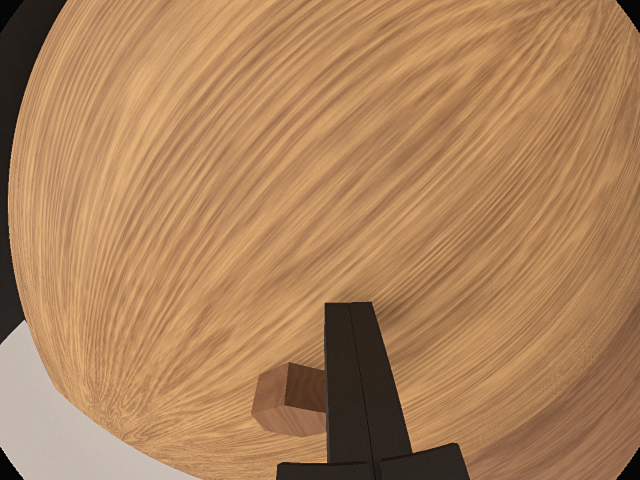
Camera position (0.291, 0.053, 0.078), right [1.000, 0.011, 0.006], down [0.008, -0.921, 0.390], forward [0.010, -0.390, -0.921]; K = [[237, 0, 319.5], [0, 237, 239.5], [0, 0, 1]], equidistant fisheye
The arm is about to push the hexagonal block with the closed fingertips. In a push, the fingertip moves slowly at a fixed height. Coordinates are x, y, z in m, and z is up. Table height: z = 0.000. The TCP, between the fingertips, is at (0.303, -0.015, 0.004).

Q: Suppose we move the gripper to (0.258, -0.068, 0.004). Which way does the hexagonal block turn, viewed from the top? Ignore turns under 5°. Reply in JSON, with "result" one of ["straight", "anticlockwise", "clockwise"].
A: {"result": "anticlockwise"}

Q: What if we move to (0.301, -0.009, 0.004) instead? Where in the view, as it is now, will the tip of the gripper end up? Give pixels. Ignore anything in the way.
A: (340, 311)

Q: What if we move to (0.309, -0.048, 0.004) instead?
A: (352, 366)

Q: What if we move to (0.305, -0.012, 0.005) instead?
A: (350, 318)
